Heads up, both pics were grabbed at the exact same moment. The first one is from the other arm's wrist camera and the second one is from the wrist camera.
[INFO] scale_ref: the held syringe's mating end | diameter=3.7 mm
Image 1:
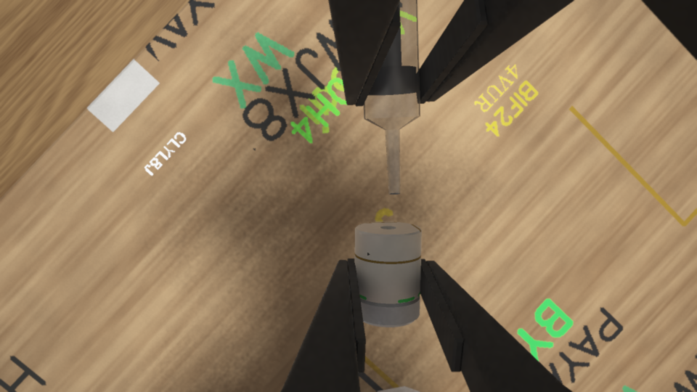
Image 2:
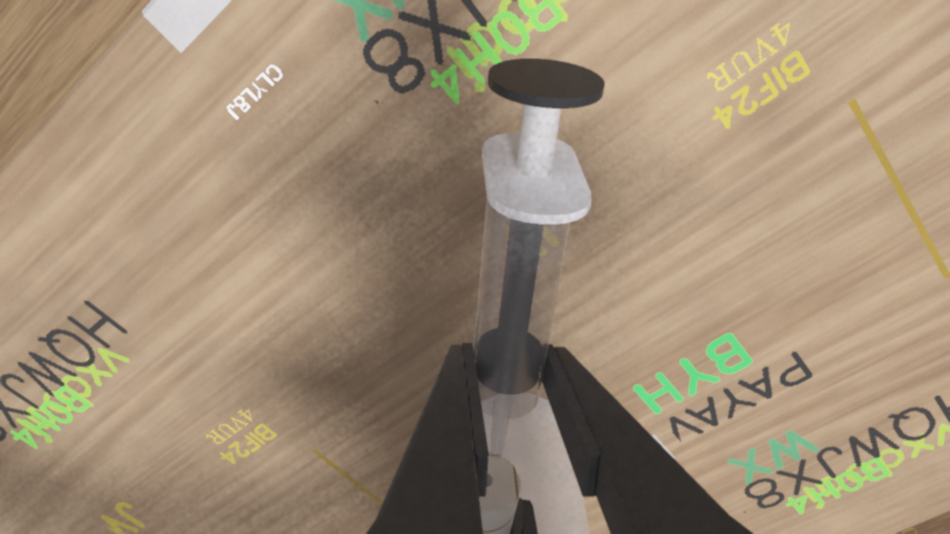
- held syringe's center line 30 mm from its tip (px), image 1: (390, 75)
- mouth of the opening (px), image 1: (388, 227)
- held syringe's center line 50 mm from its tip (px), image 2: (520, 270)
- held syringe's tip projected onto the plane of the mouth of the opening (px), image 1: (394, 227)
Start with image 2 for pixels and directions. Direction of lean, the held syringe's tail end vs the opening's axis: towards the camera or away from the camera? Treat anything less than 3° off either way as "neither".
neither
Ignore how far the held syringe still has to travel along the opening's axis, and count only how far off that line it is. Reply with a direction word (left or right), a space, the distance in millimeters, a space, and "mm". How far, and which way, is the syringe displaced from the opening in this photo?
right 1.5 mm
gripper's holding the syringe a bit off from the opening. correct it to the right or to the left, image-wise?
to the left
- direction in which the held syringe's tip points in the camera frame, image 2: [-0.07, 0.82, 0.57]
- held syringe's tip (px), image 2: (496, 454)
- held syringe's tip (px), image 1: (394, 193)
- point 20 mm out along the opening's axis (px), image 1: (389, 150)
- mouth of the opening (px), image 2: (483, 479)
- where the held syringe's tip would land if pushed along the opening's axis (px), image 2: (490, 479)
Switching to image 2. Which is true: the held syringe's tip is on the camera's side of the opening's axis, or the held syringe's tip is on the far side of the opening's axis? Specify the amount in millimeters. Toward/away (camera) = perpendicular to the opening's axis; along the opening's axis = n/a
far side, 0.4 mm
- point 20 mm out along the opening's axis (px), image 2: (496, 419)
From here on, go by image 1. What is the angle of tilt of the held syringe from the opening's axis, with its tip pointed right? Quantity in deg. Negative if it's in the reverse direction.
3
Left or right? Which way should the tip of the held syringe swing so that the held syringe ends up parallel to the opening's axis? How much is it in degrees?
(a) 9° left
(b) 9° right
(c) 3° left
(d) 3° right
c
